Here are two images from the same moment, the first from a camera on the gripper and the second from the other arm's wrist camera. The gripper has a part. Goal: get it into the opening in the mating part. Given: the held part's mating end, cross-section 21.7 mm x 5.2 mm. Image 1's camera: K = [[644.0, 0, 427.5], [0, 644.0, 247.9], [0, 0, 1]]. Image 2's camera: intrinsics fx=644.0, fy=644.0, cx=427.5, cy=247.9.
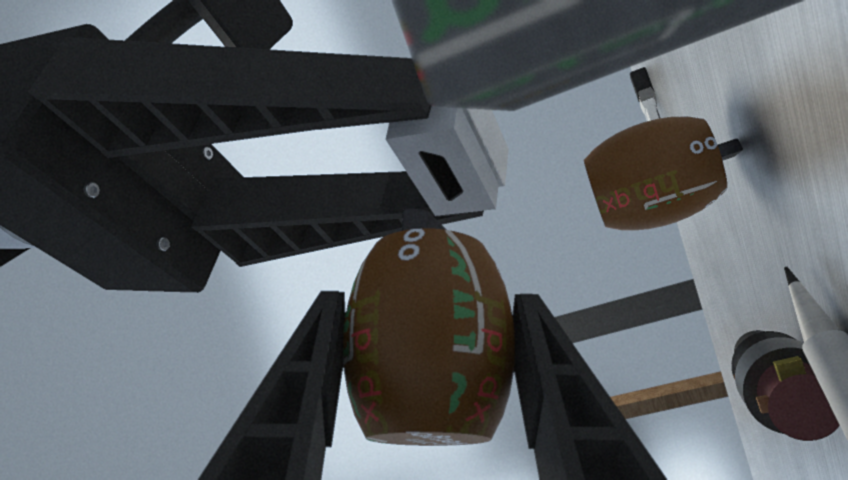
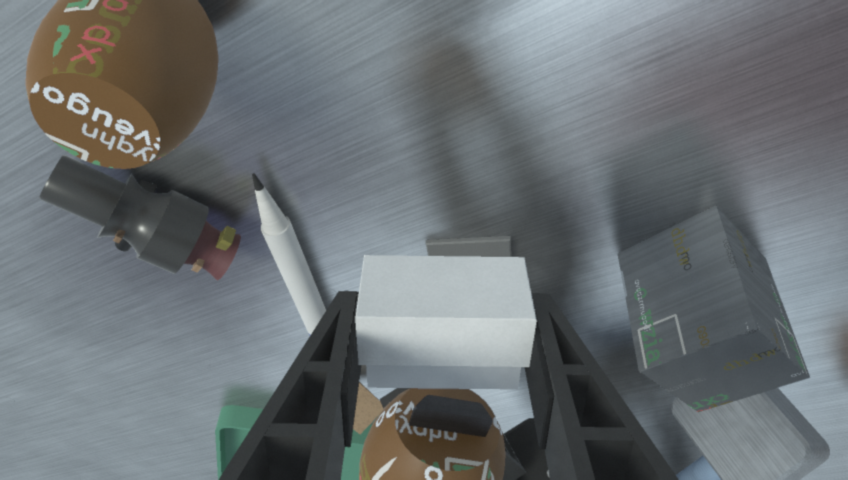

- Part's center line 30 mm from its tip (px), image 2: (431, 465)
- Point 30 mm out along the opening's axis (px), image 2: (439, 434)
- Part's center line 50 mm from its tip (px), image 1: (428, 421)
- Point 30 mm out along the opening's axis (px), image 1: (428, 270)
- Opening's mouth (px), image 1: (443, 176)
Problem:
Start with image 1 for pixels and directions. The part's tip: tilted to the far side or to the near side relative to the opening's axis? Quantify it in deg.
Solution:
Near side, 8 deg
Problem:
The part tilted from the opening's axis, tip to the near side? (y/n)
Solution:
Yes
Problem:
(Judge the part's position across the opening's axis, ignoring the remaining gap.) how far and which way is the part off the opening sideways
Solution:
1.7 mm left
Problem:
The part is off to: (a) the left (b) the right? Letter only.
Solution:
a
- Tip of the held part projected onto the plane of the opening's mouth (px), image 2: (457, 358)
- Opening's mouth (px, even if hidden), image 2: (442, 358)
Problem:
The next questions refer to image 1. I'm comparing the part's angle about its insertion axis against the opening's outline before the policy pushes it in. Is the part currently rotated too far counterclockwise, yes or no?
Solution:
Yes.
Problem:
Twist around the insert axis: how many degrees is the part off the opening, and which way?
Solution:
2°, counterclockwise
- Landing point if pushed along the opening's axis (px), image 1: (438, 168)
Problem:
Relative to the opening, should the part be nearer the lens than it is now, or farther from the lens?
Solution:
Farther
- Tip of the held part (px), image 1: (429, 222)
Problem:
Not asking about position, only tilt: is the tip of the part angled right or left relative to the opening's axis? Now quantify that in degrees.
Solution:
Left, 8 deg
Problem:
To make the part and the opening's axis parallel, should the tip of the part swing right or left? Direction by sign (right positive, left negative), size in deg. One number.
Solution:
8
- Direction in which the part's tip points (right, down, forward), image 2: [0.20, -0.74, -0.64]
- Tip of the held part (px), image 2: (454, 406)
